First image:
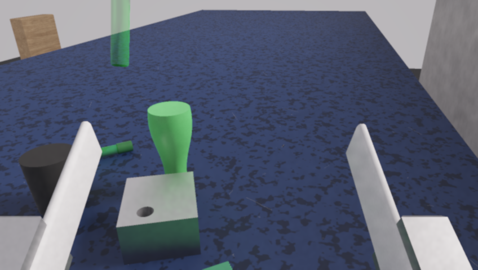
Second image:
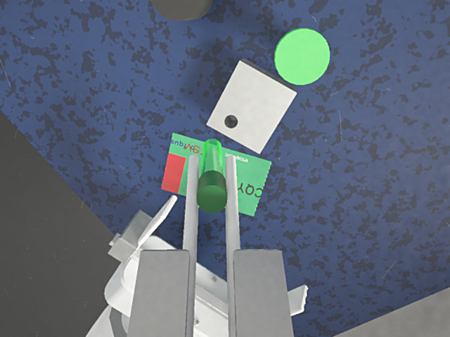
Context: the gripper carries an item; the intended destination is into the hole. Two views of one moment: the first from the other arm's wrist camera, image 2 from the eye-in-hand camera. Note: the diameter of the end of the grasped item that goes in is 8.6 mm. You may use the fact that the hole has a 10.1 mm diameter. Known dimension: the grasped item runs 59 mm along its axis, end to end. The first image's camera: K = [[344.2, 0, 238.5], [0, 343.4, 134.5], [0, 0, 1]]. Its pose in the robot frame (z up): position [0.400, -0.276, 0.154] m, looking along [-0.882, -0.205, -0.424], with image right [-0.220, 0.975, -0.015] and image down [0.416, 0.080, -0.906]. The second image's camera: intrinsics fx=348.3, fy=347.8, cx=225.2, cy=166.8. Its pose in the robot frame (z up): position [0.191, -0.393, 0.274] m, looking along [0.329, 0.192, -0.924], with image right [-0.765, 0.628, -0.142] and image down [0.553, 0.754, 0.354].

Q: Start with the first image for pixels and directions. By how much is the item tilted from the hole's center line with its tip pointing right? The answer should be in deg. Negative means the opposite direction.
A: -9.5
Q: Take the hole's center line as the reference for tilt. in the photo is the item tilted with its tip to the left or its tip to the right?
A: left
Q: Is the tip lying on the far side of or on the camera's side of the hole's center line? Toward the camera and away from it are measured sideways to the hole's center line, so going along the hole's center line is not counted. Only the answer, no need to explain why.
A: Far side
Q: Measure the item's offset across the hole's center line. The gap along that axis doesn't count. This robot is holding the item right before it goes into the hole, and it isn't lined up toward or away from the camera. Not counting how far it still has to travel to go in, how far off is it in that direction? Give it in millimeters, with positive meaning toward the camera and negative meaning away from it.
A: -7.8 mm
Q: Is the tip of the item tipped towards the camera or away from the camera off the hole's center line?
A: Towards
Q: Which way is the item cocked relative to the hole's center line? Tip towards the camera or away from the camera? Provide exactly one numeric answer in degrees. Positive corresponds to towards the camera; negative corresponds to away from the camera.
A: 3.5
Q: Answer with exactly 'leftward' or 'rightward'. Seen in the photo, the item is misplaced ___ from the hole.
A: leftward
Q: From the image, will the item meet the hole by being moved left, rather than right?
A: No
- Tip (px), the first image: (119, 65)
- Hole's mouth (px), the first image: (145, 211)
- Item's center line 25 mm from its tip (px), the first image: (120, 13)
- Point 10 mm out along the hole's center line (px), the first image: (143, 197)
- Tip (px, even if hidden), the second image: (212, 146)
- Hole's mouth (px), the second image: (231, 121)
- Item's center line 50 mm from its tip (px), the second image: (212, 188)
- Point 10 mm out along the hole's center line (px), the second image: (229, 125)
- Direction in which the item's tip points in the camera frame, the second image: [-0.03, -0.35, 0.94]
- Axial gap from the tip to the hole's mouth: 85.1 mm
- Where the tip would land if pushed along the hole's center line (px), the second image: (233, 111)
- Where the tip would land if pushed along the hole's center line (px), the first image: (142, 204)
